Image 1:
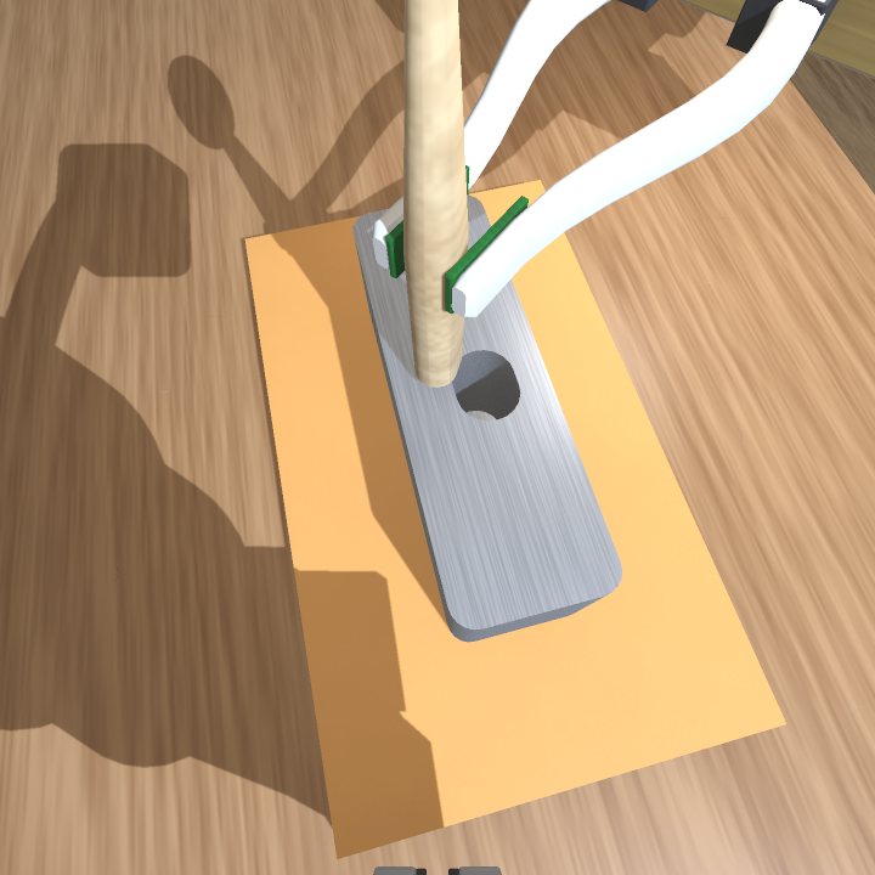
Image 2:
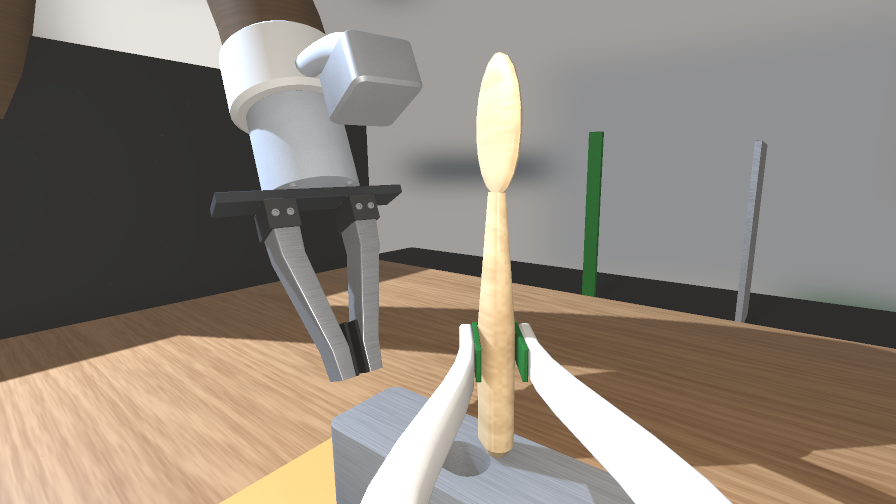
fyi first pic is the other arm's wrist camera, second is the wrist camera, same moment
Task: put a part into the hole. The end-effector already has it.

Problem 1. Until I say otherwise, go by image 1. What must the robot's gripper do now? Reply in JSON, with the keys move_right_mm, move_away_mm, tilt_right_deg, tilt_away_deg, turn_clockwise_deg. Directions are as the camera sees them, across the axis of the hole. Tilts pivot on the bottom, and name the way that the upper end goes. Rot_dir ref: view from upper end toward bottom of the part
{"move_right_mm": 11.9, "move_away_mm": -3.5, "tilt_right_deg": 0, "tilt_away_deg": 0, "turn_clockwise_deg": -31}
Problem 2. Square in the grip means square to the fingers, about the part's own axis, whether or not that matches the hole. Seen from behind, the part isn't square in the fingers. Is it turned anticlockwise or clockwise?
anticlockwise
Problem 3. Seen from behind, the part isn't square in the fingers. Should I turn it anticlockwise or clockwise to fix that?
clockwise
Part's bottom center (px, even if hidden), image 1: (438,369)
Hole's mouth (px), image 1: (485,384)
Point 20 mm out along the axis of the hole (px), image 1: (491,339)
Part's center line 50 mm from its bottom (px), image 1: (435,220)
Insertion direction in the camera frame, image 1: [0.01, 0.40, 0.92]
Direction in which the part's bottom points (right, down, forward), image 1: [0.01, 0.40, 0.92]
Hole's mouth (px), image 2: (462,457)
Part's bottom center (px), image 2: (495,449)
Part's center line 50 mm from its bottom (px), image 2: (496,314)
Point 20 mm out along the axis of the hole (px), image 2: (461,404)
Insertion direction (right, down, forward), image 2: [0.01, 0.98, 0.18]
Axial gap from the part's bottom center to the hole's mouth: 0.2 mm
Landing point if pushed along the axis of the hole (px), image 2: (495,450)
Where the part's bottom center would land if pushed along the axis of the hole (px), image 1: (438,370)
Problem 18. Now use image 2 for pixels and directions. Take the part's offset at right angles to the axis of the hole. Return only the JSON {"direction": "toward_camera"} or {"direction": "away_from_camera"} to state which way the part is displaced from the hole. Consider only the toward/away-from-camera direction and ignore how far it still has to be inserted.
{"direction": "away_from_camera"}
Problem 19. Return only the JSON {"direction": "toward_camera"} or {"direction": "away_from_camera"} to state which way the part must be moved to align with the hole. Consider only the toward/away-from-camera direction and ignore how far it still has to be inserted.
{"direction": "toward_camera"}
